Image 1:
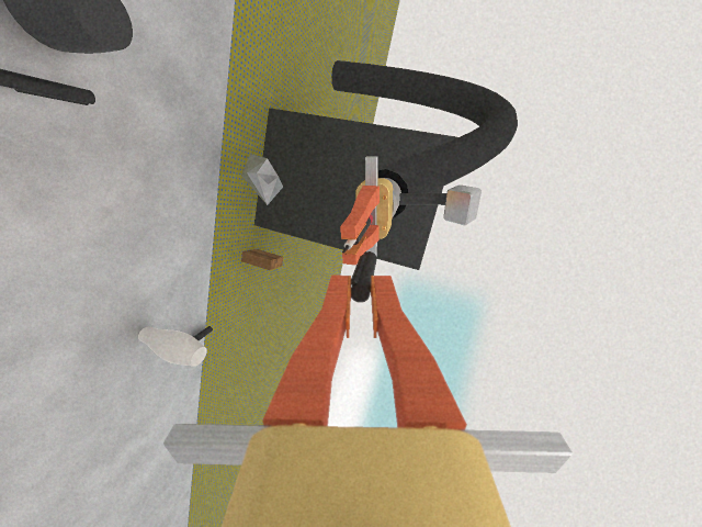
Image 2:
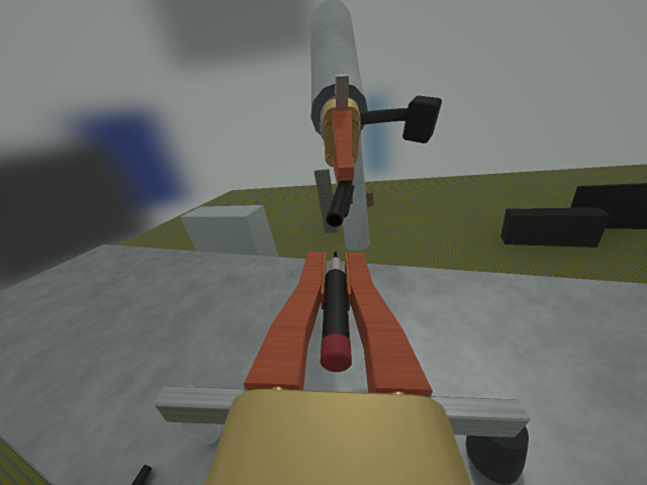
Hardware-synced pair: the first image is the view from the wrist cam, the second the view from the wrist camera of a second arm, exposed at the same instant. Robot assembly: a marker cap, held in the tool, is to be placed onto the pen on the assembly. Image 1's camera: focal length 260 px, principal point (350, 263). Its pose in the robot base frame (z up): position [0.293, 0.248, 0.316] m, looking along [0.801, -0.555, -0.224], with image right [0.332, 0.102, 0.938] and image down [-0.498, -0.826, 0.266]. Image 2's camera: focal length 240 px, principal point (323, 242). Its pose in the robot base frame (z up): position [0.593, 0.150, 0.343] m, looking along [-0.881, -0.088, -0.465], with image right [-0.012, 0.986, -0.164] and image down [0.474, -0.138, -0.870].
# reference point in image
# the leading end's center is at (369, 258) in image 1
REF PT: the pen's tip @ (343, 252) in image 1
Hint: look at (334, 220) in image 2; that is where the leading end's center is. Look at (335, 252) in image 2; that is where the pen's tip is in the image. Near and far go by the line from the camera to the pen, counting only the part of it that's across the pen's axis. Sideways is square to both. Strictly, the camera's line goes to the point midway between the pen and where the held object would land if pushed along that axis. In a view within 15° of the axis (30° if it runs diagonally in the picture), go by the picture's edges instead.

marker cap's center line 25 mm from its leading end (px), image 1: (366, 271)
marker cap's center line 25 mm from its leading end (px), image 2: (340, 200)
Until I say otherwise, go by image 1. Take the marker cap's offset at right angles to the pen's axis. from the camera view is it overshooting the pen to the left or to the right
to the right
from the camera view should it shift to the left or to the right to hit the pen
to the left
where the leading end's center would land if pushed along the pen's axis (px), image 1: (370, 256)
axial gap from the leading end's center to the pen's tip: 3.8 mm
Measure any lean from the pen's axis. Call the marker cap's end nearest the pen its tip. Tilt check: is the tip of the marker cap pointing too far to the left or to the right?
left
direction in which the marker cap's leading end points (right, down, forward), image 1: [0.16, -0.35, 0.93]
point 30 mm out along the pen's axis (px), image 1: (329, 271)
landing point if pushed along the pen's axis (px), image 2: (334, 222)
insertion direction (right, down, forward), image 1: [0.29, -0.48, 0.83]
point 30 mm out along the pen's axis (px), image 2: (335, 230)
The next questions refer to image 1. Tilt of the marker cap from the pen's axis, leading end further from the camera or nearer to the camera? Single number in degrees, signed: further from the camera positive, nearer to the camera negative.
12
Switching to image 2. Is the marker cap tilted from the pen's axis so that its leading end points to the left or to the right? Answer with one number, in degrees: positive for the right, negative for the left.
-9
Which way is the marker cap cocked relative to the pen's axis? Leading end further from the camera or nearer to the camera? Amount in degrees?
8 degrees further
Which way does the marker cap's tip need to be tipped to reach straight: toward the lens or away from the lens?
Toward the lens, by 8°.
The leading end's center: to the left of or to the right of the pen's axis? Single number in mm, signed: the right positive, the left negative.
-0.7
